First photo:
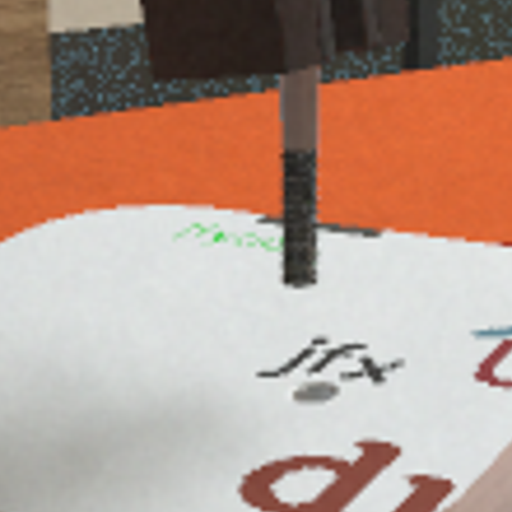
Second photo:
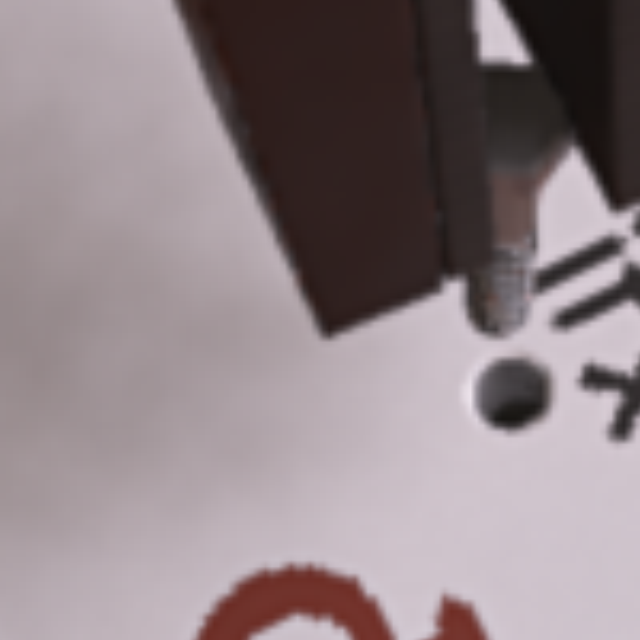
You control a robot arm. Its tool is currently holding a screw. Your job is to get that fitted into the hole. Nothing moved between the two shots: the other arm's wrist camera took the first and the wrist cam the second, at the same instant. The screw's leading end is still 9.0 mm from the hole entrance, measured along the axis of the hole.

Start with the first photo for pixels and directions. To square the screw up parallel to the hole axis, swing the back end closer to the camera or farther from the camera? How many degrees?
Closer, 5 degrees
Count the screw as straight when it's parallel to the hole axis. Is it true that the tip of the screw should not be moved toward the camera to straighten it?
Yes
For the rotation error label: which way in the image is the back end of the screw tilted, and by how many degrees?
Right, 3°
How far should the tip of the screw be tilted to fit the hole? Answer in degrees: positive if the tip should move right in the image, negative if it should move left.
+3°
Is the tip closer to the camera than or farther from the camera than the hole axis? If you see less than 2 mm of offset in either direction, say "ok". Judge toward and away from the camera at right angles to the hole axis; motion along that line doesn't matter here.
ok
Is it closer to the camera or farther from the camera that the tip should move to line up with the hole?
Closer
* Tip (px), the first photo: [299, 283]
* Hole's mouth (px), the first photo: [312, 392]
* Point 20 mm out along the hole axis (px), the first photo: [300, 153]
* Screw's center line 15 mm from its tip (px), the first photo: [299, 96]
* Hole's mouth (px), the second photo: [509, 391]
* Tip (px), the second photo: [498, 308]
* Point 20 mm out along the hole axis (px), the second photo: [474, 254]
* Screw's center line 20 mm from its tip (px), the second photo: [506, 123]
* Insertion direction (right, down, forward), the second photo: [0.03, 0.38, 0.92]
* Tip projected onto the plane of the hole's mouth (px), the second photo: [512, 366]
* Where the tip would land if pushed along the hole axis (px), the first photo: [305, 387]
